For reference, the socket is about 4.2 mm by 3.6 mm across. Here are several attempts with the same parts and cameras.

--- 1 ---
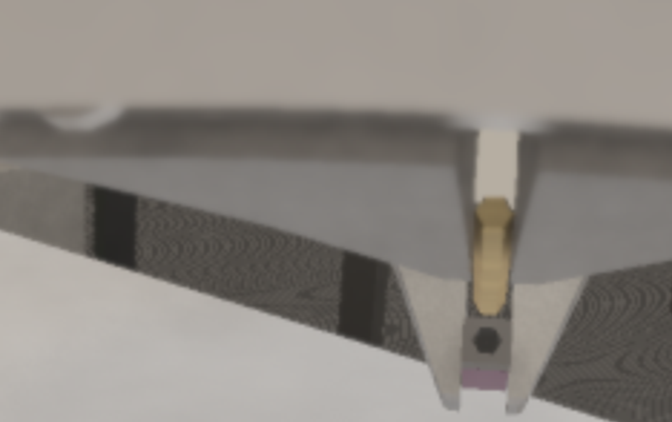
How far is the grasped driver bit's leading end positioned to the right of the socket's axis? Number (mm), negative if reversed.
0

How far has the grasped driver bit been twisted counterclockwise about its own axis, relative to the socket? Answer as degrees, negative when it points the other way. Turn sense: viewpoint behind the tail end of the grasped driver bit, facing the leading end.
0

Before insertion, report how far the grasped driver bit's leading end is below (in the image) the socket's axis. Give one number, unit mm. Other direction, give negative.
0

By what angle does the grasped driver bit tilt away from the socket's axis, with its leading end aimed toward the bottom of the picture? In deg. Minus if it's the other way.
0

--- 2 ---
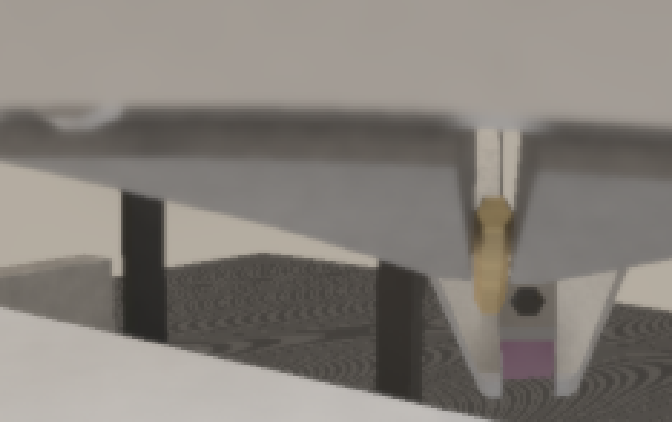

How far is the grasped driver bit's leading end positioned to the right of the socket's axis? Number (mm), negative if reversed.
-4

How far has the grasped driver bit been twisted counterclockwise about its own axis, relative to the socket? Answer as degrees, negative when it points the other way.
-1

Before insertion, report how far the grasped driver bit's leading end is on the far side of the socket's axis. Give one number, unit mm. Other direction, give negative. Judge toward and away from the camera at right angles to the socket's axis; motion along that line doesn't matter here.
0

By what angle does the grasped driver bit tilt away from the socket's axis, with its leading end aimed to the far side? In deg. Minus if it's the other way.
+5

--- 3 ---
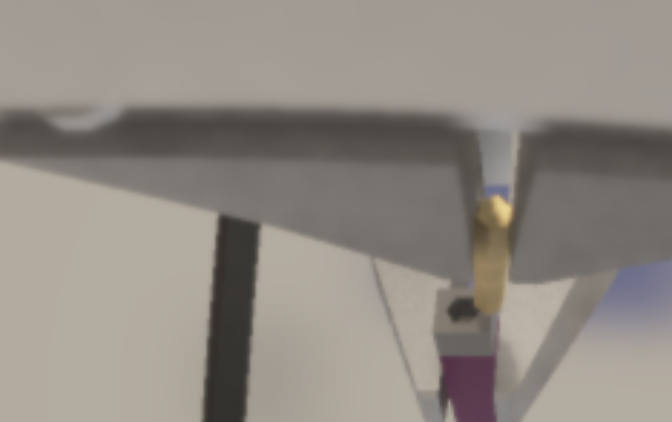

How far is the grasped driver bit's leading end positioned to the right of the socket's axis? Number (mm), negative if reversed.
+3

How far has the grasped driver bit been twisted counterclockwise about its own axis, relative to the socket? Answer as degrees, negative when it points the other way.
+20

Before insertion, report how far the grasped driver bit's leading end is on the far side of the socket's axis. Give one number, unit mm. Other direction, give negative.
-1

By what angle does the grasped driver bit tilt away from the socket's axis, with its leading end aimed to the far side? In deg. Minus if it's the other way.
+21

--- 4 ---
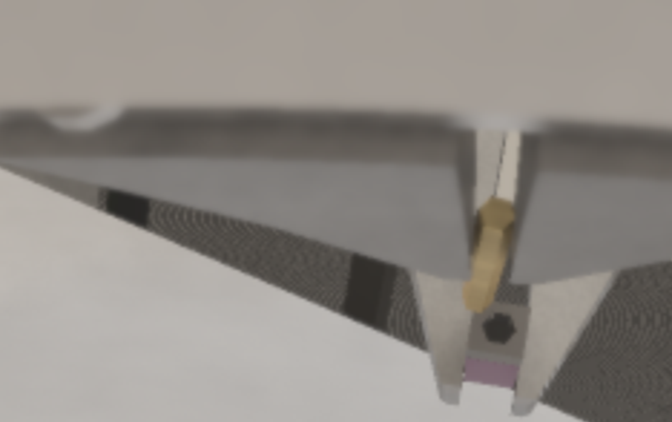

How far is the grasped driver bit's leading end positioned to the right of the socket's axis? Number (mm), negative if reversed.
-3

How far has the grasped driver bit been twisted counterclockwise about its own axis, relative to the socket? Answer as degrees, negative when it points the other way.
-5

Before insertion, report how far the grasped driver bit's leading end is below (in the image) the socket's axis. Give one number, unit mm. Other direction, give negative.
-3

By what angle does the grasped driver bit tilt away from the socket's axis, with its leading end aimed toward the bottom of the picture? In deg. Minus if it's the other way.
0

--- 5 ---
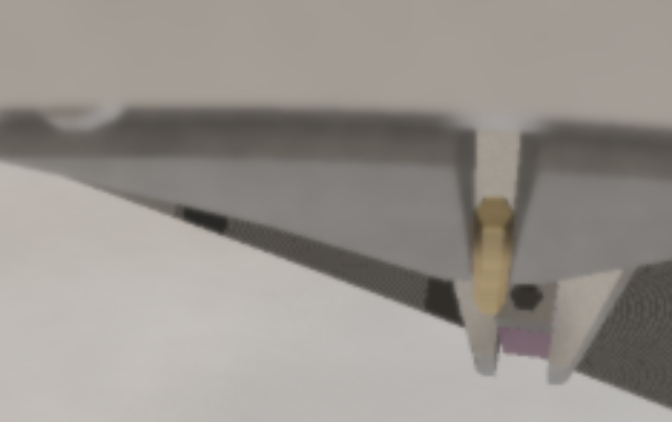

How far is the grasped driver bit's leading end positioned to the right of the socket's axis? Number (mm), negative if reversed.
-4

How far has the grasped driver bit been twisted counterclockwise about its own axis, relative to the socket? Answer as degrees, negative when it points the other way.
+5

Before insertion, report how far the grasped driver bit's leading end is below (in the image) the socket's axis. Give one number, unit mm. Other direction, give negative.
+1

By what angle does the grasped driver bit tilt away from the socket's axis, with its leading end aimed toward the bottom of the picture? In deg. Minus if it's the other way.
0

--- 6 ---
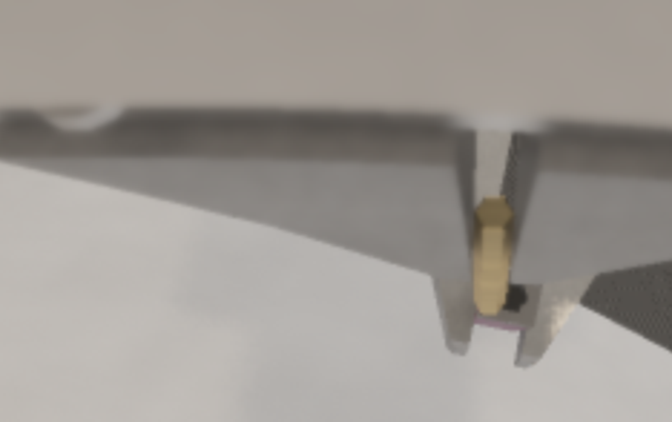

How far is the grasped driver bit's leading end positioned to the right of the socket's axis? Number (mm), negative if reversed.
-3

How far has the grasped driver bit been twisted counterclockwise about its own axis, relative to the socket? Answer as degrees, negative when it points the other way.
+8

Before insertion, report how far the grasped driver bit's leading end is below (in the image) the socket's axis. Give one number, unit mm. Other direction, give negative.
+1

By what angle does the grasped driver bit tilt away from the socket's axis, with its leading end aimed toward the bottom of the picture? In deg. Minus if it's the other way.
+11

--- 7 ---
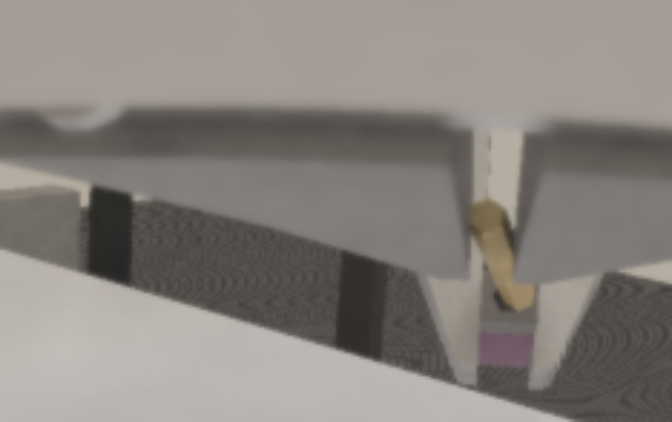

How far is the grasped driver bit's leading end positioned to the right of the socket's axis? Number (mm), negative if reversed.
+1

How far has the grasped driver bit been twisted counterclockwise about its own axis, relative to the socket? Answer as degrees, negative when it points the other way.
+23

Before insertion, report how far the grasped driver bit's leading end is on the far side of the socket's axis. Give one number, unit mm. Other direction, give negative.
0

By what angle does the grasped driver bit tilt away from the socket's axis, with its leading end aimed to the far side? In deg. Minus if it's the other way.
+5

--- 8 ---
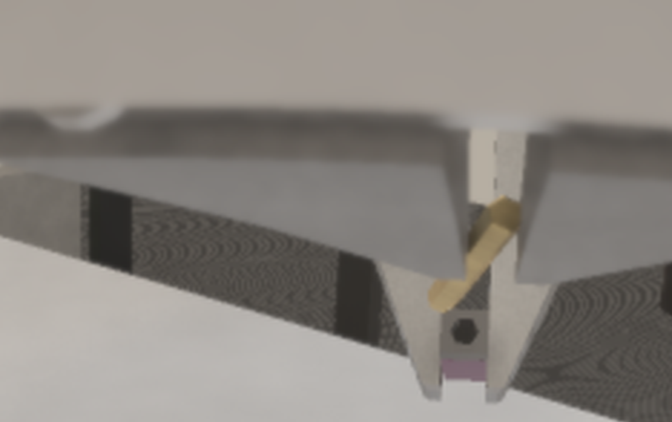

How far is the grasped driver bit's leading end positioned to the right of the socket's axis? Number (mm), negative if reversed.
-2

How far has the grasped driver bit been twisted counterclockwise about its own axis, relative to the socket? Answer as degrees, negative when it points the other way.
-19

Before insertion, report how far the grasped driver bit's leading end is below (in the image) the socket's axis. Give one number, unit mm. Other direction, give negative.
+2

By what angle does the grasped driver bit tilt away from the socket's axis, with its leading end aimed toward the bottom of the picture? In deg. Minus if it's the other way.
0
